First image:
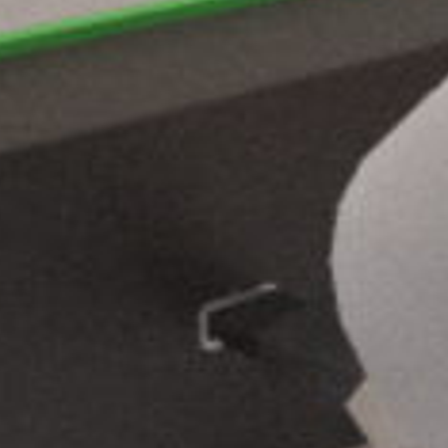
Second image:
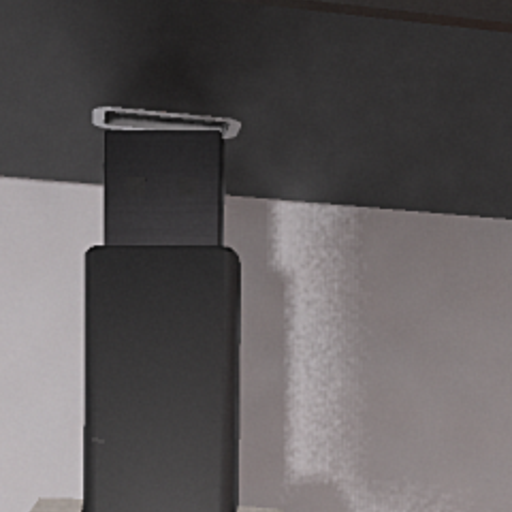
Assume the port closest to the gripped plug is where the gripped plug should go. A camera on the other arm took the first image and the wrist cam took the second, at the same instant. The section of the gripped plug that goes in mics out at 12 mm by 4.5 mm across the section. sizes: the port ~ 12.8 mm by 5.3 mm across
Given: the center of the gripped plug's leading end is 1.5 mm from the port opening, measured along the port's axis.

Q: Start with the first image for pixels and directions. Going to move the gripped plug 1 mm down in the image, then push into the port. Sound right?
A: No. Tilt the gripped plug's back end 3° down in the image, pivoting on its tip. Turn it 12° clockwise, as seen from its back end. Then make that move, and slide it straight in.
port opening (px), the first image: (239,317)
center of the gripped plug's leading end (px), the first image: (244,315)
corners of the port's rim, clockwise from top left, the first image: (205,312), (270,291), (272,322), (207,343)
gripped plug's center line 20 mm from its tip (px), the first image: (330,348)
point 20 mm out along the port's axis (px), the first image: (322,357)
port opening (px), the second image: (166,123)
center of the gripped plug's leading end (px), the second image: (165,136)
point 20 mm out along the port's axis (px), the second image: (159,319)
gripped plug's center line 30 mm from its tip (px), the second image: (163,428)
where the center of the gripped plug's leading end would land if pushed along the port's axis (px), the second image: (166,121)
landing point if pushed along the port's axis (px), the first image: (238,313)
